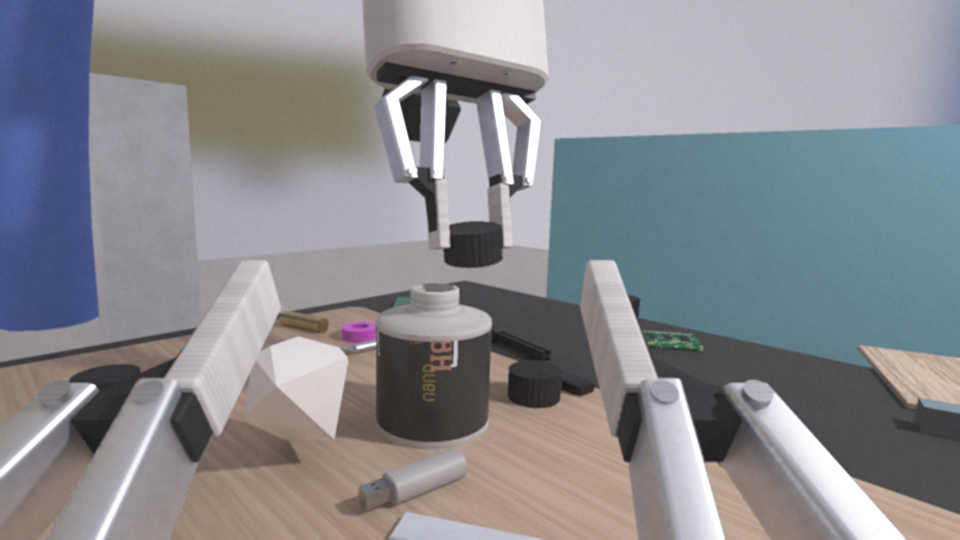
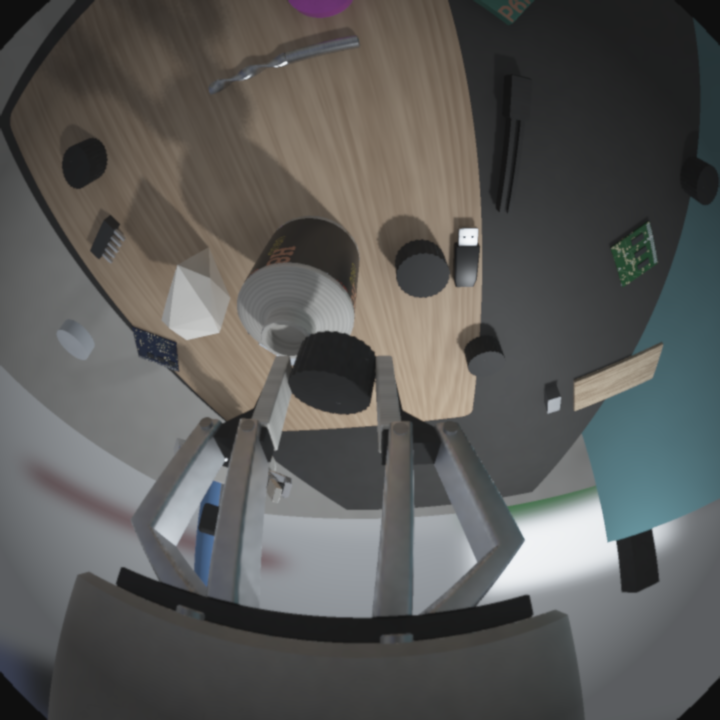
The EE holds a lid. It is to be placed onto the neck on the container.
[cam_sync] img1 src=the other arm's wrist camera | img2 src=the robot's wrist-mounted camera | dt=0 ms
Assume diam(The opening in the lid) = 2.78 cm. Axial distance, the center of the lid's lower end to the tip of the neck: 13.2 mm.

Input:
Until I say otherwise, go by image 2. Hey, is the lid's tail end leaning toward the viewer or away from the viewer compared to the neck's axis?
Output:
Away
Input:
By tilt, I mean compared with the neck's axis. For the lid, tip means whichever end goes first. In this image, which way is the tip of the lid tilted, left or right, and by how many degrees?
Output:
Right, 6 degrees
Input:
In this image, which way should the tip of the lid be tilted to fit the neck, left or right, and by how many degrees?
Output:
Left, 6 degrees
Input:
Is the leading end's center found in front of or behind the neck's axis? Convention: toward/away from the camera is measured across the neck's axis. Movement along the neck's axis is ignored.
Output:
In front
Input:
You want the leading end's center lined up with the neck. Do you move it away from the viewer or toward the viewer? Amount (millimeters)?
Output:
12 mm away
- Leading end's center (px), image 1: (473, 259)
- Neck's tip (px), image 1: (434, 287)
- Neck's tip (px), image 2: (286, 341)
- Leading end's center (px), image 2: (338, 357)
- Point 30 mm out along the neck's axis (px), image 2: (272, 393)
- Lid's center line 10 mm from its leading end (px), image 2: (333, 376)
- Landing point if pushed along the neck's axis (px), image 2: (341, 335)
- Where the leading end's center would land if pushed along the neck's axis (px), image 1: (472, 282)
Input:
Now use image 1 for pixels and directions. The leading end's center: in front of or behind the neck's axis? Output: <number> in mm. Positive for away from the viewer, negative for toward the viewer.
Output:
17
